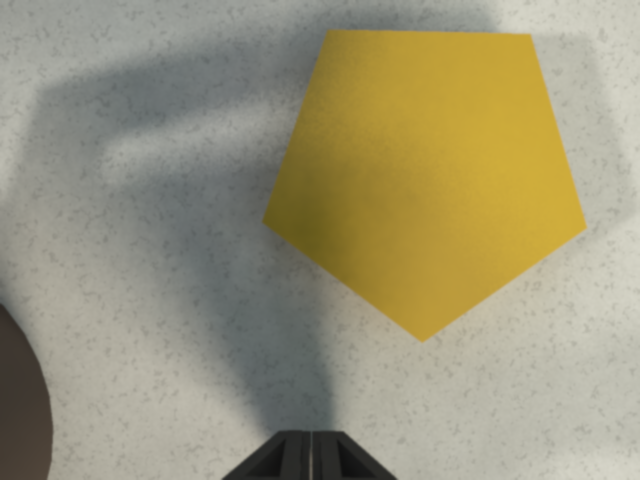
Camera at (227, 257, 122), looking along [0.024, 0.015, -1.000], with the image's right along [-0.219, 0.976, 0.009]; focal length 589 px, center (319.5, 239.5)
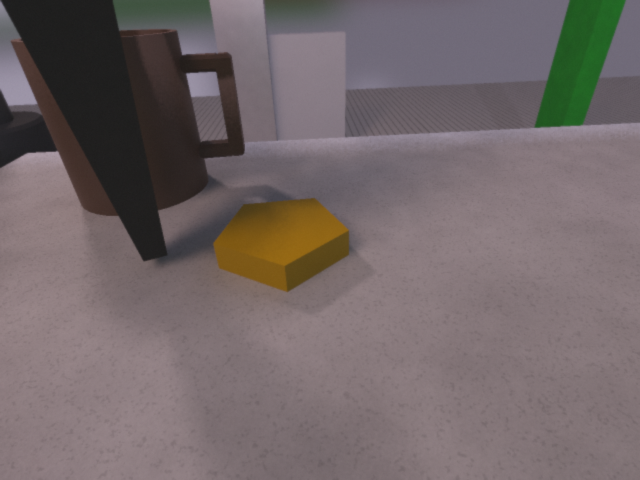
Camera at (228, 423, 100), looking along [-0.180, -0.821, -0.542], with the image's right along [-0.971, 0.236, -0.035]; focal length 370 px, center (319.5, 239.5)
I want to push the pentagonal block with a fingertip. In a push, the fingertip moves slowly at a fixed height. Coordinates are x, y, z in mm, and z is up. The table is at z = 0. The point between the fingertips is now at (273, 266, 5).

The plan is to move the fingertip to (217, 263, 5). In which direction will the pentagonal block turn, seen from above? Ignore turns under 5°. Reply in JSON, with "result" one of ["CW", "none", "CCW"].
{"result": "CW"}
